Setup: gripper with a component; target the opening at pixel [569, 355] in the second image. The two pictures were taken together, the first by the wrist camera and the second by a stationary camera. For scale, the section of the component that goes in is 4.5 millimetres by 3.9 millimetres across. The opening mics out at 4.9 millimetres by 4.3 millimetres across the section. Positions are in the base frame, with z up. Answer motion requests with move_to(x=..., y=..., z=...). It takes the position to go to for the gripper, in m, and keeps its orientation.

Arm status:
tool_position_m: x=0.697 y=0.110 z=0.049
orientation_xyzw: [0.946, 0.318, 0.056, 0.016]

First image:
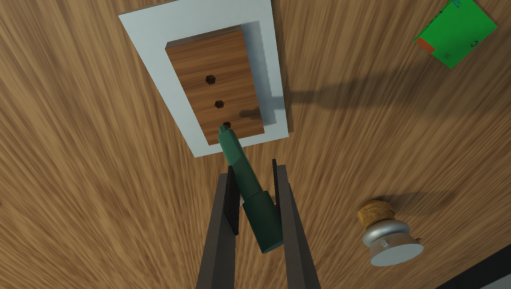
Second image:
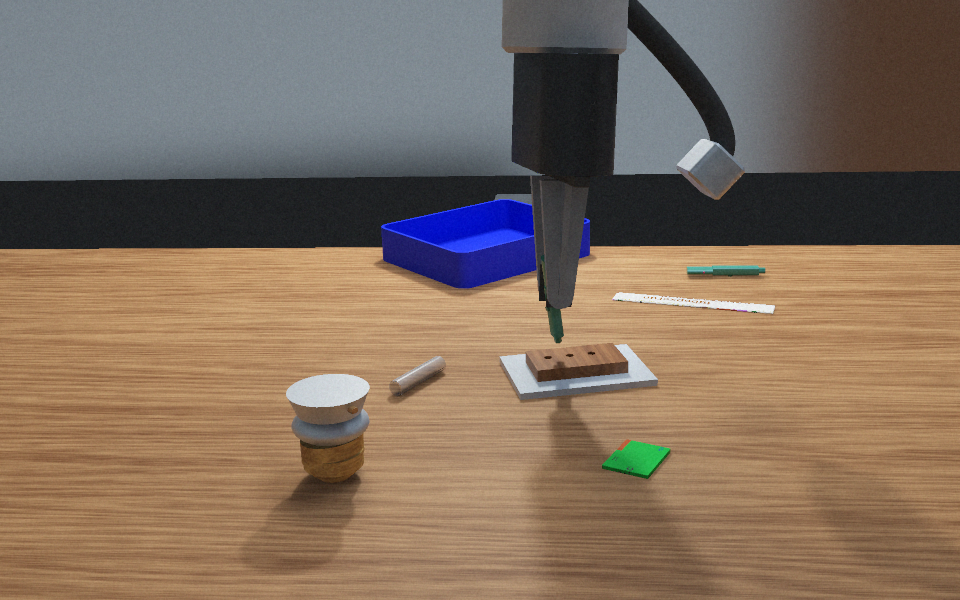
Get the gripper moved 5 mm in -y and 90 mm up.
move_to(x=0.697, y=0.105, z=0.139)
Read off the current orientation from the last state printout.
[0.946, 0.318, 0.056, 0.016]
